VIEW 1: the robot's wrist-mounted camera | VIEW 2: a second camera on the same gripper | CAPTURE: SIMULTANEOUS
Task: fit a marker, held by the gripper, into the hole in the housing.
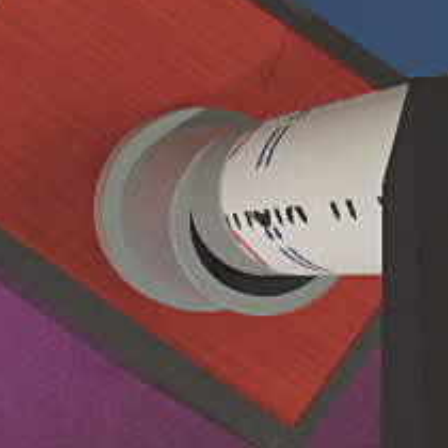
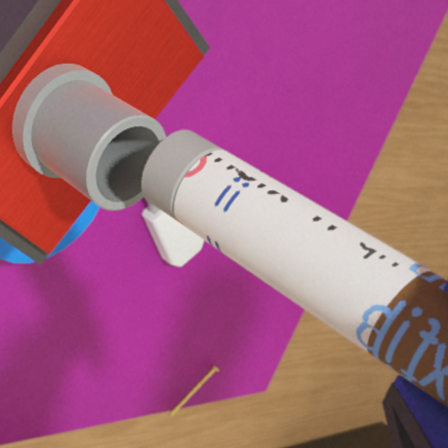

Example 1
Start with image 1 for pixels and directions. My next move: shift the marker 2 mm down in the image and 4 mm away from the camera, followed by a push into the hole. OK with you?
No. Swing the marker's back end 6° down in the image, pivoting on its leading end. Then make that move, and guide it straight in.
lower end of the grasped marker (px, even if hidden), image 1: (261, 199)
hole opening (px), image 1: (265, 220)
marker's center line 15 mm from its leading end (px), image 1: (320, 191)
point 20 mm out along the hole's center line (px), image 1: (333, 233)
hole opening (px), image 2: (128, 165)
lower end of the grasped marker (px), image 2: (168, 165)
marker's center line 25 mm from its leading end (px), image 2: (262, 225)
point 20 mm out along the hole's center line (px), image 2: (191, 206)
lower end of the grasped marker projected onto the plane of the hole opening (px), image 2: (142, 149)
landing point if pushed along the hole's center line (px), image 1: (236, 195)
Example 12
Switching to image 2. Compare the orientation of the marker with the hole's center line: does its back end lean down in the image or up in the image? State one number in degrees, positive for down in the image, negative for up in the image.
0
